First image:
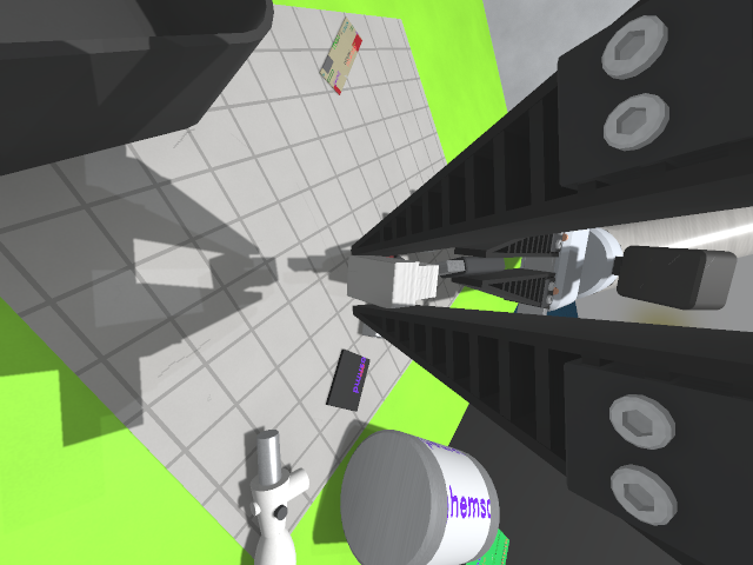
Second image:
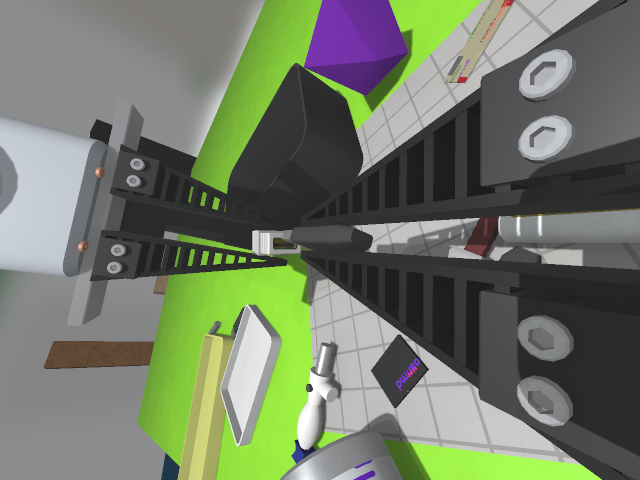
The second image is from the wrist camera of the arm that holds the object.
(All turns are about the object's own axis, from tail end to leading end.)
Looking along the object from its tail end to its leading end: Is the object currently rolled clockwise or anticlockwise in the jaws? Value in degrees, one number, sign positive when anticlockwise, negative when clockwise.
-18
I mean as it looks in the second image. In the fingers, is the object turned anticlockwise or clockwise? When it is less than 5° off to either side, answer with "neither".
clockwise
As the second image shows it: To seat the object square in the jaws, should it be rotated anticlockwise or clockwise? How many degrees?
18° anticlockwise
